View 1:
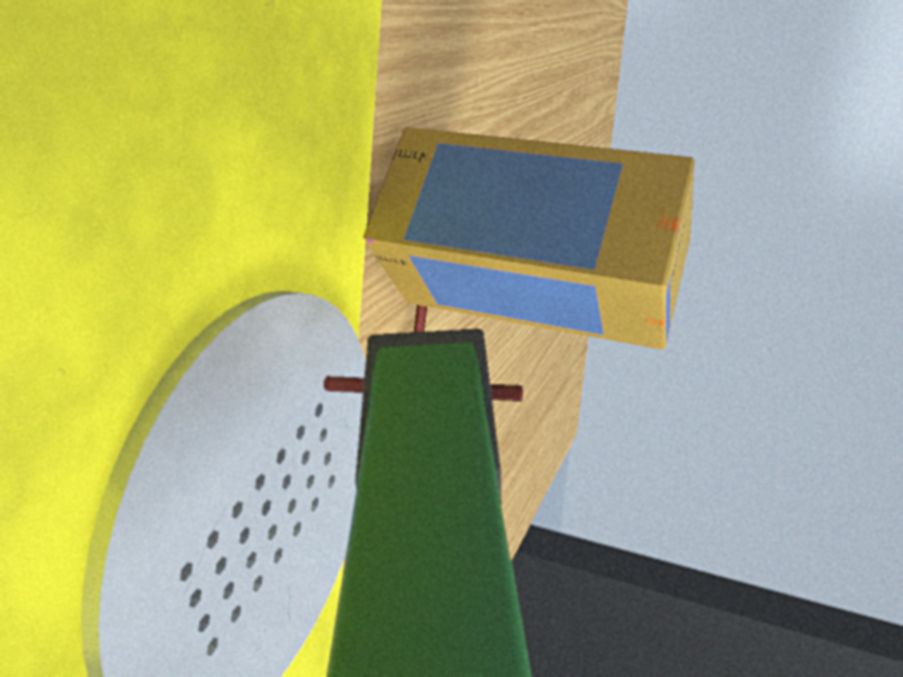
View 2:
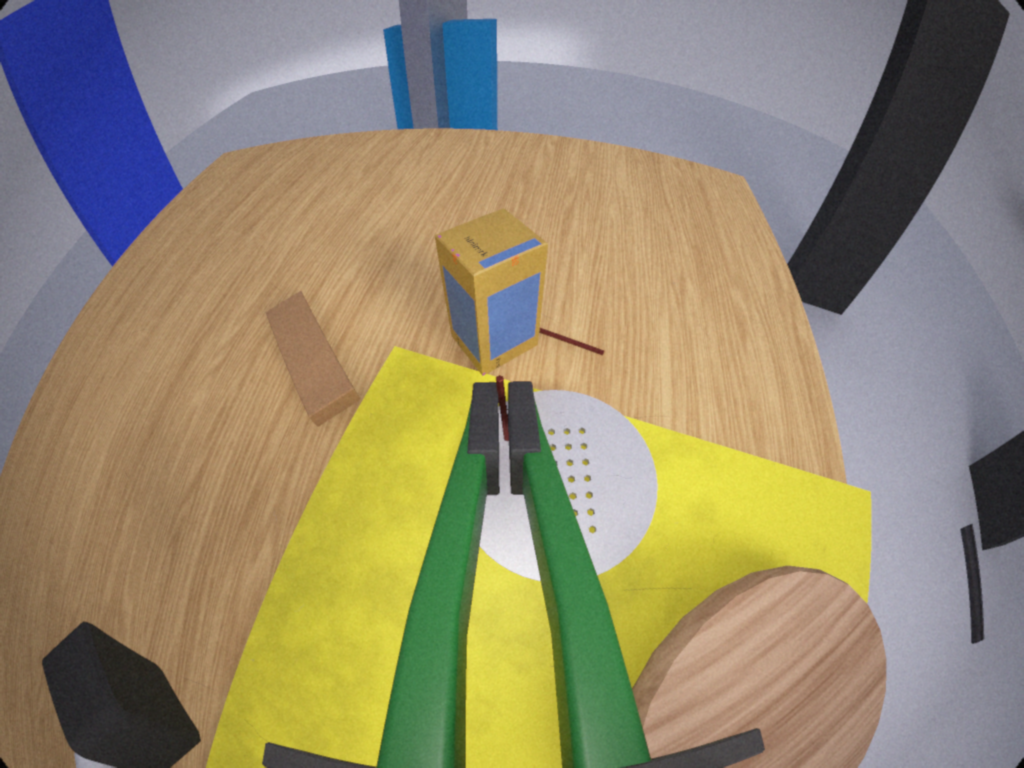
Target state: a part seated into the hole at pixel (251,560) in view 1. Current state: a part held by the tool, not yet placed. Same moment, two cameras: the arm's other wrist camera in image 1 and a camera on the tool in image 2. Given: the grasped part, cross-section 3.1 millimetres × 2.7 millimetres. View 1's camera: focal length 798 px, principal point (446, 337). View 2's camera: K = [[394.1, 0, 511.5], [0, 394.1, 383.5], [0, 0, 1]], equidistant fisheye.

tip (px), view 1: (325, 383)
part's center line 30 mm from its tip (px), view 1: (483, 391)
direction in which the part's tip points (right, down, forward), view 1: [-0.97, -0.03, 0.24]
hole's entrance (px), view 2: (572, 495)
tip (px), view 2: (507, 438)
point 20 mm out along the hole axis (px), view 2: (581, 481)
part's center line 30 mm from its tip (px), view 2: (501, 391)
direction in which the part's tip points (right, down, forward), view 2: [0.06, 0.66, 0.75]
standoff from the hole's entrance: 6 mm
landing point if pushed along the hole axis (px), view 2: (507, 444)
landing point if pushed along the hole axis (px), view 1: (296, 376)
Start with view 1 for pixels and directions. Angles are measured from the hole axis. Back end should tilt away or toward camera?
toward
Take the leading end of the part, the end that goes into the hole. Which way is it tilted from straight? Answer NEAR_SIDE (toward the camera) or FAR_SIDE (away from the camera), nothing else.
NEAR_SIDE
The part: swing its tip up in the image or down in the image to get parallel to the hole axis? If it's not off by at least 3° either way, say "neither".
up
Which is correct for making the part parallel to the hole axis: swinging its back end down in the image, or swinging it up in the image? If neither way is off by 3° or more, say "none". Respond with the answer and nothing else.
down
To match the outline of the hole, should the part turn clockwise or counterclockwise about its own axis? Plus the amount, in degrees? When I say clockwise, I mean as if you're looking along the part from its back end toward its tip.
Unclear from this view: probably between 14° clockwise and 18° counterclockwise. A closer look or another angle would help.
